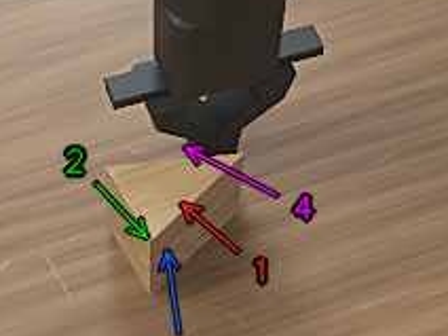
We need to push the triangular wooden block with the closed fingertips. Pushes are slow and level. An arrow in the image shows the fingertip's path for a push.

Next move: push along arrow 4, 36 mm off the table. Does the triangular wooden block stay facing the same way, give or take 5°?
No.
